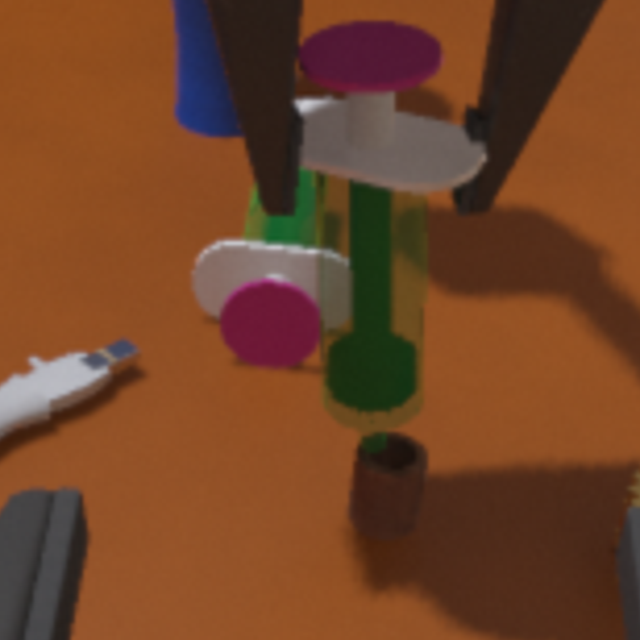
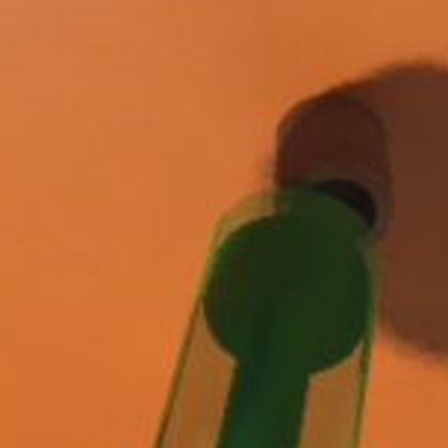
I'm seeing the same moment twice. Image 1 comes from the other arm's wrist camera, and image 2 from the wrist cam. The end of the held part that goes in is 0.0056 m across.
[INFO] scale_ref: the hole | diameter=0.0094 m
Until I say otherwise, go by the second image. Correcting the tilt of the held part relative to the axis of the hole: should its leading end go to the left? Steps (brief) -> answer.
Leading end at (306, 200)
30 mm back along its center line: (271, 377)
If it were straight, that would be at (311, 378)
The difference has a component of 40.4 px to the left
At about 10.54 px/mm, that's 40.4 / 10.54 = 3.8 mm
Its back end leans asin(3.8 / 30) = 7° that way, so its leading end points to the right
Answer: yes
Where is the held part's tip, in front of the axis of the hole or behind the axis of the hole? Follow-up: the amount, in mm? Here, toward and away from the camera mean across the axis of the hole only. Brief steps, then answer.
The second image: leading end at (306, 200), hole at (335, 212)
The first image: leading end at (372, 445), hole at (392, 452)
Let g be the gap along the axis, d the offset away from the second image's camera, and s the offset to the right in the second image
s ≈ -3.2 mm
In the second image it looks -1.6 mm out along the axis: 0.57 g + 0.82 d + 0.02 s = -1.6
In the first image it looks 0.8 mm out along the axis: 0.78 g - 0.57 d + 0.25 s = 0.8
Solving: g = 0.5 mm, d = -2.2 mm
Answer: in front, 2.2 mm
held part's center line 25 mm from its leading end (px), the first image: (372, 337)
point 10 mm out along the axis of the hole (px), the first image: (399, 410)
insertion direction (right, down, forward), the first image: [-0.10, 0.79, 0.61]
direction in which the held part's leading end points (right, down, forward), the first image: [0.03, 0.77, 0.64]
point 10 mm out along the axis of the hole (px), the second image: (339, 265)
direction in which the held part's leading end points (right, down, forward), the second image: [0.17, -0.72, 0.67]
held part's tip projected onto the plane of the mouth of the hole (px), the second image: (306, 198)
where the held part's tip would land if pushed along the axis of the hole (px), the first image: (372, 447)
